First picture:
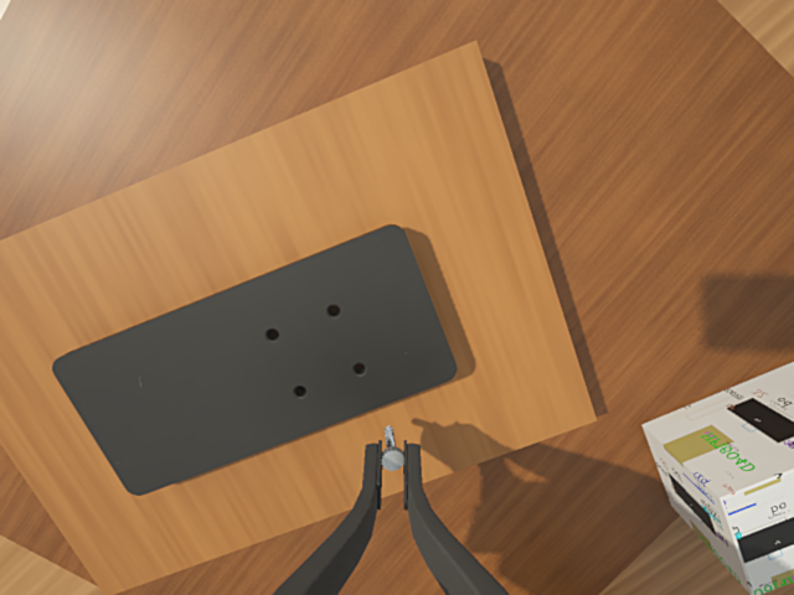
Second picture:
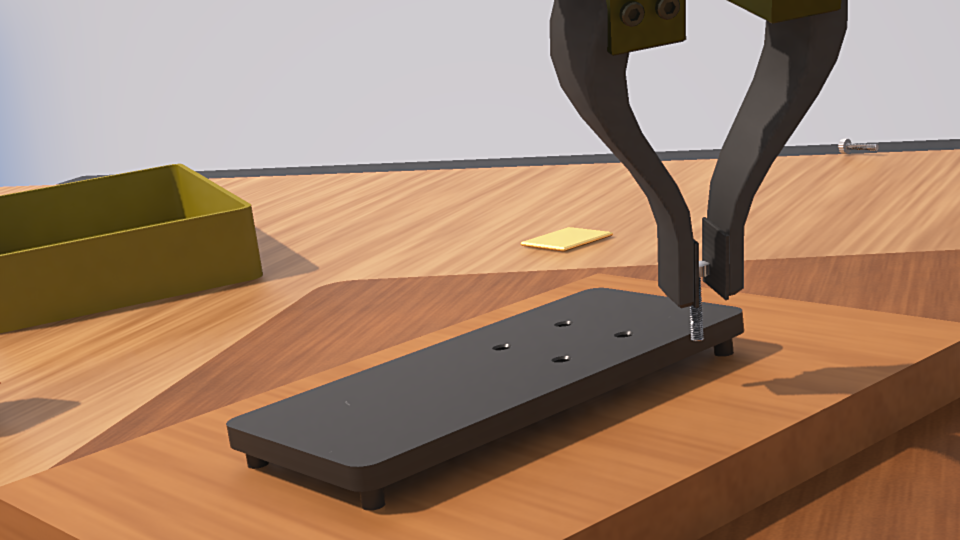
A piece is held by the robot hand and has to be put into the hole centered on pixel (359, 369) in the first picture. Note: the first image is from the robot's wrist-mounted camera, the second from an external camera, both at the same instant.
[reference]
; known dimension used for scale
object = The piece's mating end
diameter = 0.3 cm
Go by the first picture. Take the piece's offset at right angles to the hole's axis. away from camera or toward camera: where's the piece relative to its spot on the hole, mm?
away from camera, 21.1 mm
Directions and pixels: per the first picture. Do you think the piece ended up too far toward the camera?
No
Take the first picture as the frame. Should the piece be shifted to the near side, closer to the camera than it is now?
Yes
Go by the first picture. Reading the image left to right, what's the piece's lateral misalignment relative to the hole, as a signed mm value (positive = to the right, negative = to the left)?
+10.7 mm
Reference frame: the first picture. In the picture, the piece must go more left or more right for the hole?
More left
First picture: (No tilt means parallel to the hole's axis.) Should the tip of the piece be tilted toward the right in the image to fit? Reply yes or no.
yes
